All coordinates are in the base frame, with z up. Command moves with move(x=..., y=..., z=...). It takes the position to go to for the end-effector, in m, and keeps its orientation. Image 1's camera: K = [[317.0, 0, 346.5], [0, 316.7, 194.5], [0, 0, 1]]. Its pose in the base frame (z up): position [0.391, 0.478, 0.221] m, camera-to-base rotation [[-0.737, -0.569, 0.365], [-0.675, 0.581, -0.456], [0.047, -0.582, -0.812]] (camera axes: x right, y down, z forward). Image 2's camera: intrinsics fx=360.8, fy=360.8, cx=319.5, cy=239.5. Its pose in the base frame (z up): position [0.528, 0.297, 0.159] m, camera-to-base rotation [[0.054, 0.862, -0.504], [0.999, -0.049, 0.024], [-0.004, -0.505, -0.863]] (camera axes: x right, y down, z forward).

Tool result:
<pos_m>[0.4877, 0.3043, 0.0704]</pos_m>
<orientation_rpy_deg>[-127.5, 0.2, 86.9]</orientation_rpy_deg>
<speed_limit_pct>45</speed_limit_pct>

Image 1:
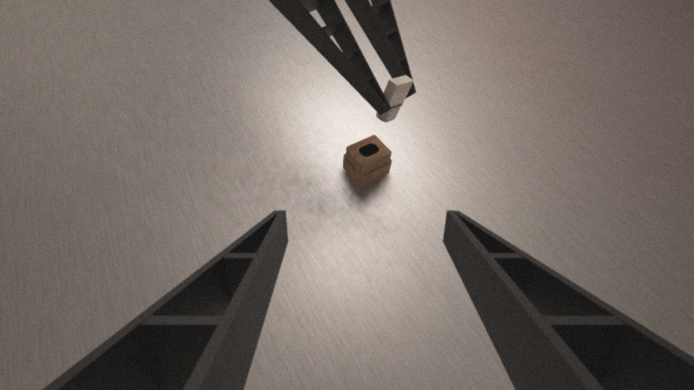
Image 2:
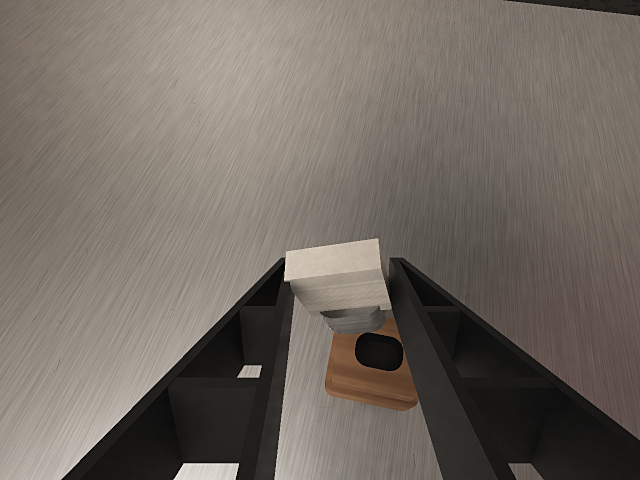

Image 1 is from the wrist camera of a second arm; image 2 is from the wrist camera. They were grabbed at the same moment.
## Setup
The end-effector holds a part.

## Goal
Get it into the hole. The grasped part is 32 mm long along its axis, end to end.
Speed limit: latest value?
45%
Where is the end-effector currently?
[0.4877, 0.3043, 0.0704]
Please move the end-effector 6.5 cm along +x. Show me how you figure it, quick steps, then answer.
Now at [0.4877, 0.3043, 0.0704]
Move by [0.0650, 0.0000, 0.0000]
x: 0.4877 + 0.0650 = 0.5527
y: 0.3043 + 0.0000 = 0.3043
z: 0.0704 + 0.0000 = 0.0704
Answer: move(x=0.5527, y=0.3043, z=0.0704)
